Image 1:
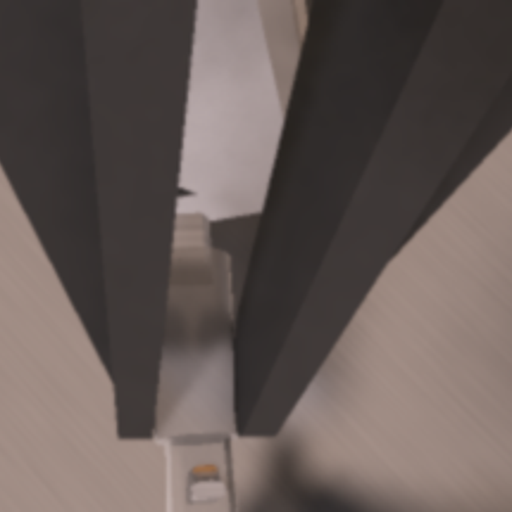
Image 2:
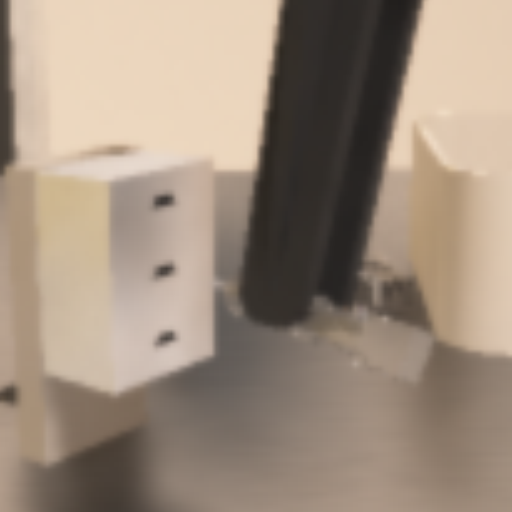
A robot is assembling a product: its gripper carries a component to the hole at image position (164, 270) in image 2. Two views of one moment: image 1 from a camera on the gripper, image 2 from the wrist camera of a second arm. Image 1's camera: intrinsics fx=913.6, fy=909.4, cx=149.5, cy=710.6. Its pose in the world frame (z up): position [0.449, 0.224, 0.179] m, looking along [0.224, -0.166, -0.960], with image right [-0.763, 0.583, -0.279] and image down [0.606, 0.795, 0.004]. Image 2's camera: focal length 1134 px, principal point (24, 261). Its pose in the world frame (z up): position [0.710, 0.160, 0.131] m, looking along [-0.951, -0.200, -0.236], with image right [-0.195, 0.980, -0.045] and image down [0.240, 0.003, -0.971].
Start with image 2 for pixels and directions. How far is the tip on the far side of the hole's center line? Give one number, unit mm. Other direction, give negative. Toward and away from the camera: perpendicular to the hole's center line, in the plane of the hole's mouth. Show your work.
Image 2: tip at (218, 284), hole at (164, 270)
Image 1: tip at (183, 215), hole at (131, 124)
Let g be the gap along the axis, d the offset away from image 2's camera, and s the offset downward in image 2
s ≈ 0.7 mm
In image 2 it looks 13.7 mm out along the axis: 0.78 g + 0.63 d = 13.7
In image 1 it looks 6.9 mm across the axis (right is positive): 1.0 d - 0.04 s = 6.9
Solving: g = 12.0 mm, d = 6.9 mm
Answer: 6.9

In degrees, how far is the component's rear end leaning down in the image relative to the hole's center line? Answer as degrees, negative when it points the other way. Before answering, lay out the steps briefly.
Tip at (218, 284)
50 mm back along its center line: (399, 350)
If it were straight, that would be at (401, 320)
The difference has a component of 29.7 px down in the image
At about 4.59 px/mm, that's 29.7 / 4.59 = 6.5 mm
Its rear end leans asin(6.5 / 50) = 7° that way, so its tip points up in the image
Answer: 7

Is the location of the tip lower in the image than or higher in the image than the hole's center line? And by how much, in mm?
0.7 mm lower

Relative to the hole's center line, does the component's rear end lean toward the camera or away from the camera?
Away

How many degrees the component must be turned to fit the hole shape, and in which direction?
23° counterclockwise
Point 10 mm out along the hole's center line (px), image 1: (133, 197)
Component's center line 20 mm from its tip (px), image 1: (192, 365)
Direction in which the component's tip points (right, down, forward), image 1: [-0.07, -0.99, -0.13]
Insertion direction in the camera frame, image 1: [-0.02, -1.00, 0.00]
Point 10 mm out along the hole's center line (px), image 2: (195, 276)
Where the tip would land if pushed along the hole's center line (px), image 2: (180, 276)
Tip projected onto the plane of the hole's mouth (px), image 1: (181, 128)

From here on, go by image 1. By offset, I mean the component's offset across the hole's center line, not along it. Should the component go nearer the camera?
Yes

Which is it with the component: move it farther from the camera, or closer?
Move it closer to the camera, 1.1 mm.
